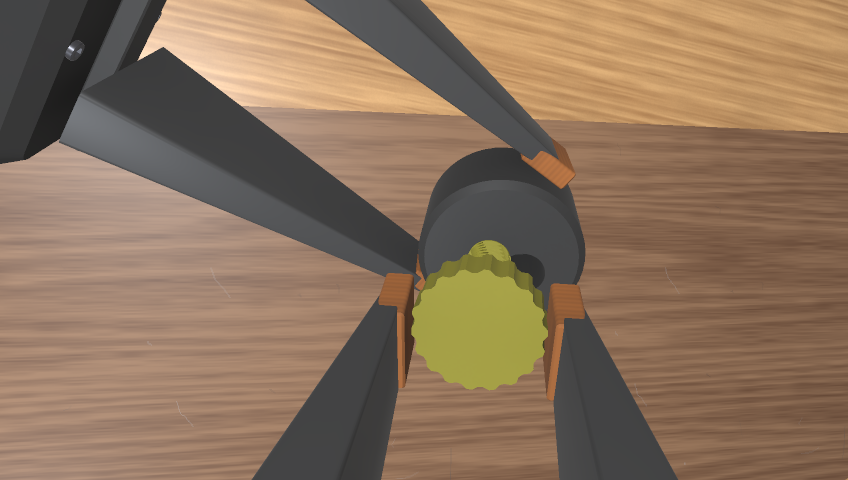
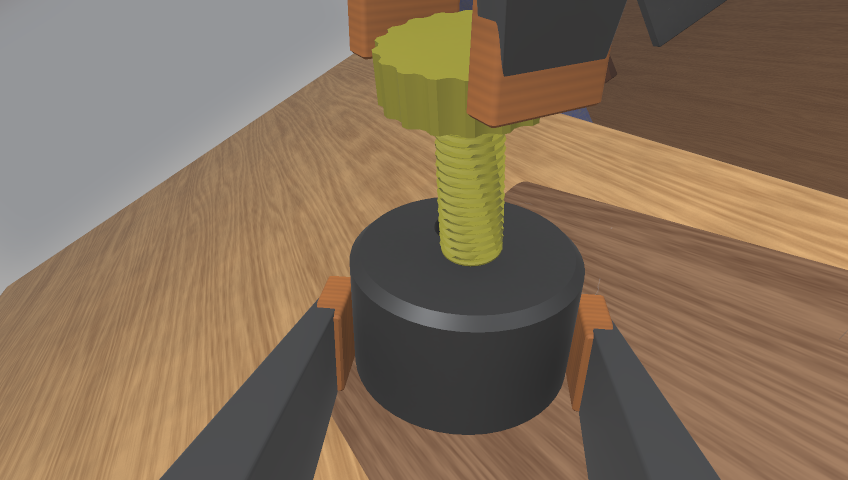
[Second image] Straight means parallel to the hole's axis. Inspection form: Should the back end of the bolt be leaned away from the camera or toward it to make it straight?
The back end should be leaned 6° away from the camera.
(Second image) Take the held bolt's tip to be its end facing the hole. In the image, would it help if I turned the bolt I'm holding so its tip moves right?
No
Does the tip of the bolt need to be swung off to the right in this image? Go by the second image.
No.
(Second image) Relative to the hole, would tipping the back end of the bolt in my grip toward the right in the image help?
Yes
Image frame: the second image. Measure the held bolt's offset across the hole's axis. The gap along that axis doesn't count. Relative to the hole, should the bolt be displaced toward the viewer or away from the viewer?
Away from the viewer
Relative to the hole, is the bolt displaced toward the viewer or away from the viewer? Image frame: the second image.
Toward the viewer
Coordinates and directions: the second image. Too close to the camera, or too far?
Too close.
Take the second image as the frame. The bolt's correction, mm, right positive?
-1.7 mm
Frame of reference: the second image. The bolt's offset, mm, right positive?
1.7 mm
